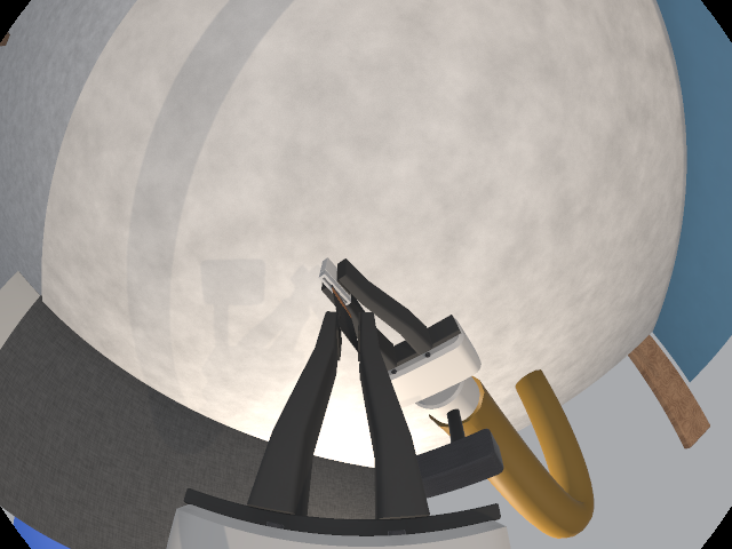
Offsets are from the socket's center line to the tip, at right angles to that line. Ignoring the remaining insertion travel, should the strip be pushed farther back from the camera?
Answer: No.

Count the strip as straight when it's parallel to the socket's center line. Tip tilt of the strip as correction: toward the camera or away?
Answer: As correction, the tip should be tilted 8° toward the camera.

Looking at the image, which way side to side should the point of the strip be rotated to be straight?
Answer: Right

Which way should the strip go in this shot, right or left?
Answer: It should go left.

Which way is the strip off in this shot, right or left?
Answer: It's off to the right.

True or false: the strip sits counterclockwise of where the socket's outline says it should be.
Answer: False.

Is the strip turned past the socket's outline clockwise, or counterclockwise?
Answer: clockwise

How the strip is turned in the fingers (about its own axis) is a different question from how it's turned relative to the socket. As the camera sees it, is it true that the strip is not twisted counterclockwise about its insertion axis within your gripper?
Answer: No

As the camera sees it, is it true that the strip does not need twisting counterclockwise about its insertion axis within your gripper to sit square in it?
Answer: Yes

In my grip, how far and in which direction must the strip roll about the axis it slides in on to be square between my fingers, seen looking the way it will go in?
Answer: 29° clockwise
